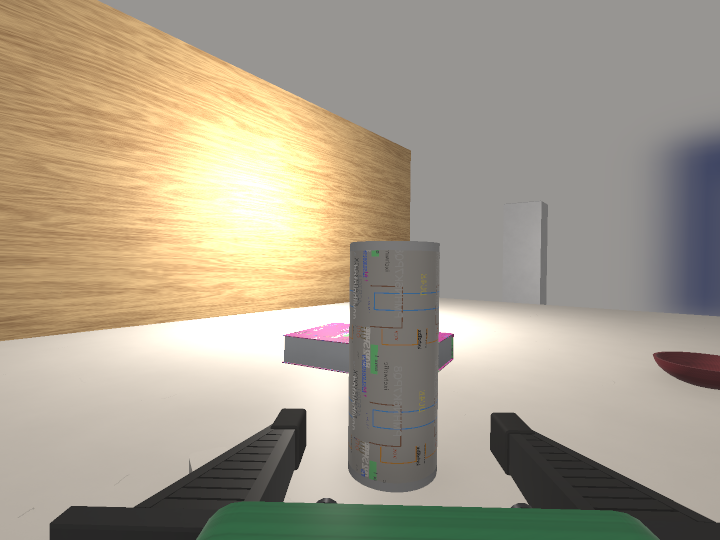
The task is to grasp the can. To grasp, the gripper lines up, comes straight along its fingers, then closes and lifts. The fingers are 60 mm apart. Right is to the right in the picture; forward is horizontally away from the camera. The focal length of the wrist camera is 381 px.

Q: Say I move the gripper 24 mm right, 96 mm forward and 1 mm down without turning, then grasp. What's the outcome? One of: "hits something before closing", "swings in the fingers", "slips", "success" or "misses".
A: hits something before closing

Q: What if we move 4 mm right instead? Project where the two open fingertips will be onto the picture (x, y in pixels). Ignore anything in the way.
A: (318, 428) and (501, 431)

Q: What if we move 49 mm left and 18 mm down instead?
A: (157, 480) and (338, 485)
